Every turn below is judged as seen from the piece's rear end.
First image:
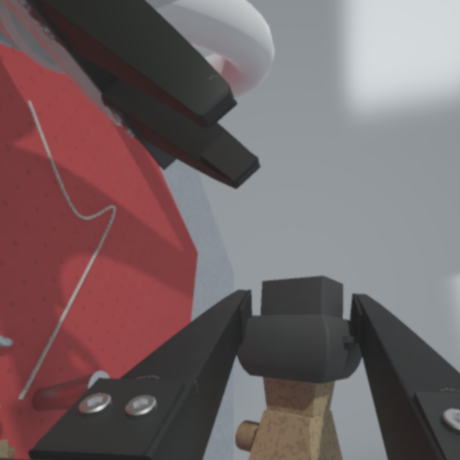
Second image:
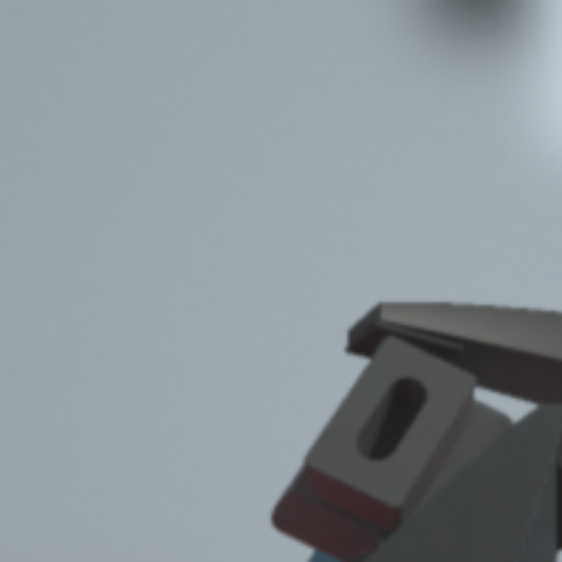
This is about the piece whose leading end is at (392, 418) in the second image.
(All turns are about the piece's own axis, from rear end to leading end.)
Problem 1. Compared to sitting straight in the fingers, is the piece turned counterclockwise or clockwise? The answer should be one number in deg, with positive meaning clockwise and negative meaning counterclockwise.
-31
